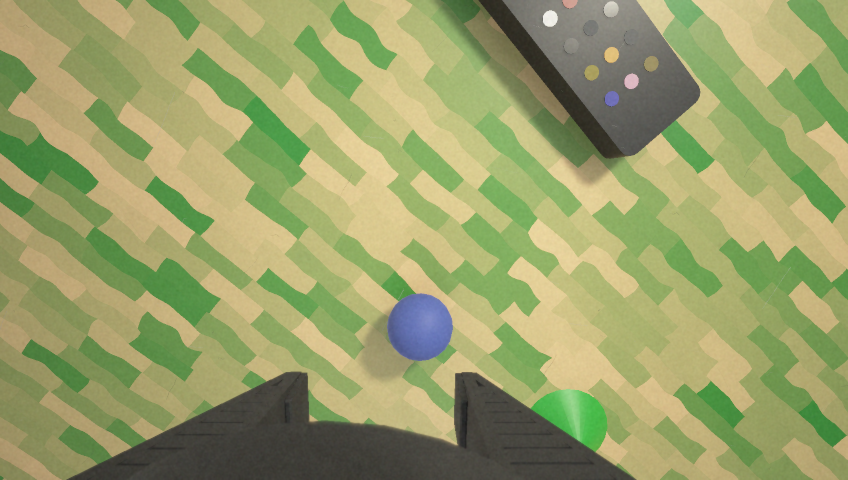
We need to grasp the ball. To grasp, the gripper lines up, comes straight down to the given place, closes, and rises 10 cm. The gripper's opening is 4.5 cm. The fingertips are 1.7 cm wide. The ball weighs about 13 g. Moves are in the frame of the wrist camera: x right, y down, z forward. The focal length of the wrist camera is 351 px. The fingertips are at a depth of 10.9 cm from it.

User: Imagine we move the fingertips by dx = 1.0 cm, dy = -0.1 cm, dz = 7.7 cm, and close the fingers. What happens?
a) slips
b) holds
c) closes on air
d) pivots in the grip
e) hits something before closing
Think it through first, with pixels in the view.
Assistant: Open fingertips: (375, 329) and (460, 330)
Their height above the table: 2.0 cm
Way in: clear.
The fingers overlap it by 1.5 cm from their tips.
Width at the pads: 3.3 cm
Once gripped, the pads press on it about 10° from head-on.
Weight: about 13 g
Center of mass: (420, 326), 0.1 cm horizontally from the middle of where it's gripped
The pads can hold that.
Answer: b

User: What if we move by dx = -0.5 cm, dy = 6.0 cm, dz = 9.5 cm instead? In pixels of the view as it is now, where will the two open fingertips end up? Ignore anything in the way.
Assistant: (354, 426) and (431, 426)
